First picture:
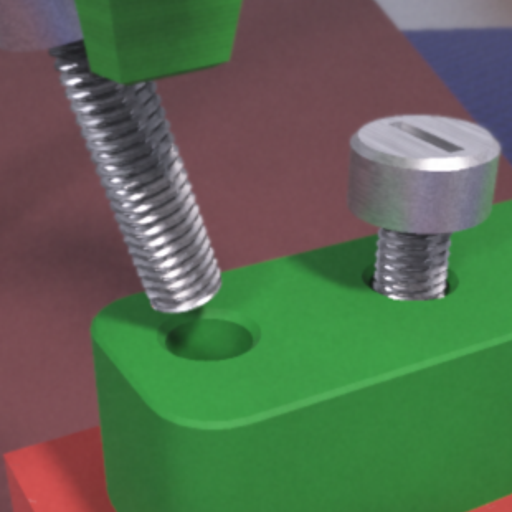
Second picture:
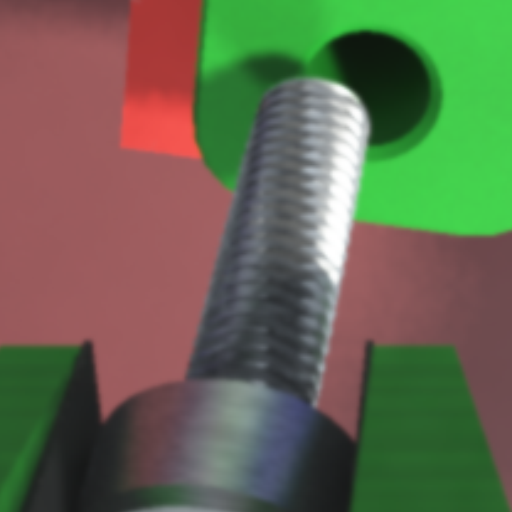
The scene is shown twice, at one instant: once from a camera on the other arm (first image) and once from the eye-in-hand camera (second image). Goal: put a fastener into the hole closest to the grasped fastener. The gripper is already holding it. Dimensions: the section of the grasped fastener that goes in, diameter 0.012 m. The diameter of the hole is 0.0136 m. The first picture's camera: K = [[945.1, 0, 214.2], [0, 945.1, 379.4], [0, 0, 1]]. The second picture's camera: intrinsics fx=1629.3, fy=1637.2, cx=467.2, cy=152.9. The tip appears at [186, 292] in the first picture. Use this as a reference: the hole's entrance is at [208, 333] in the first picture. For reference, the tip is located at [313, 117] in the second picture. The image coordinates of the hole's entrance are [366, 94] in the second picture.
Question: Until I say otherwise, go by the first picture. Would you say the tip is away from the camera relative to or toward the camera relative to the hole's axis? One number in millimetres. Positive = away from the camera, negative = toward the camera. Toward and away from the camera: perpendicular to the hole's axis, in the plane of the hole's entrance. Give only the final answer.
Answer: +4.1

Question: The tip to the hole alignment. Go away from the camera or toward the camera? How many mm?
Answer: 4.1 mm toward

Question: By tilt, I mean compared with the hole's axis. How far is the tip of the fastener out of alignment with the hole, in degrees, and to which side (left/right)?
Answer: 15.6 degrees, right

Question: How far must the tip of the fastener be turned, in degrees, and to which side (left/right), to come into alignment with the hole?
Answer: 15.6 degrees, left

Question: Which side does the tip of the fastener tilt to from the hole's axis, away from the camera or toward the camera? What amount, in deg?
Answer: 5.1 degrees away

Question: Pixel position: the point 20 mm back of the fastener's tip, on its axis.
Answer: [144, 178]

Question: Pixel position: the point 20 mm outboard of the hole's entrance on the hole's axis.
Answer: [205, 211]

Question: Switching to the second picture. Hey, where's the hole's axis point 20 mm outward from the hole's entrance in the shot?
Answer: [355, 183]

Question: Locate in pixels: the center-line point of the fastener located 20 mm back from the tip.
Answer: [281, 258]

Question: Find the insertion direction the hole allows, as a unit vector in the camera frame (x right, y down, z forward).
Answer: [0.00, -0.45, 0.89]

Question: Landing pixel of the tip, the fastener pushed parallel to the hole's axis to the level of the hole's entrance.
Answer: [317, 96]

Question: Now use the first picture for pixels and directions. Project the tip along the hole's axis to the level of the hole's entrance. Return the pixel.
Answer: [187, 320]
